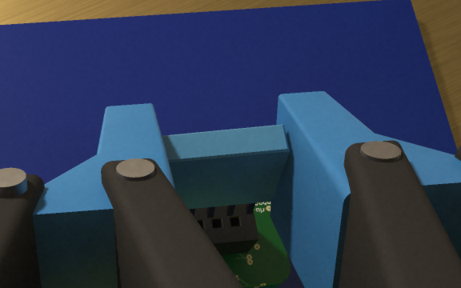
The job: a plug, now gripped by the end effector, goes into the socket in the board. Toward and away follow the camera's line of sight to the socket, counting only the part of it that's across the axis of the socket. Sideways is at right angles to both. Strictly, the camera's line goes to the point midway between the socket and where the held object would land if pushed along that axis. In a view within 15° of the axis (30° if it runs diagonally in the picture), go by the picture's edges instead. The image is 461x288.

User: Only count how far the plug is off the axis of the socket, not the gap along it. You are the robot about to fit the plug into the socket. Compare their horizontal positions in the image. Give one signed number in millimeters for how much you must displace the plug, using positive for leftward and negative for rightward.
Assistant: +0.9 mm
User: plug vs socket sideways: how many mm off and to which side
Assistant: 0.9 mm, right
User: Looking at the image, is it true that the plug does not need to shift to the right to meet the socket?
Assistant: Yes
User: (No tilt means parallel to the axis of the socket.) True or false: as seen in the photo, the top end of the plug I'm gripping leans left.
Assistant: True
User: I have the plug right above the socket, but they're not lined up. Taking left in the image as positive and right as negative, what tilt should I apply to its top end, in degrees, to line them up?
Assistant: -7°
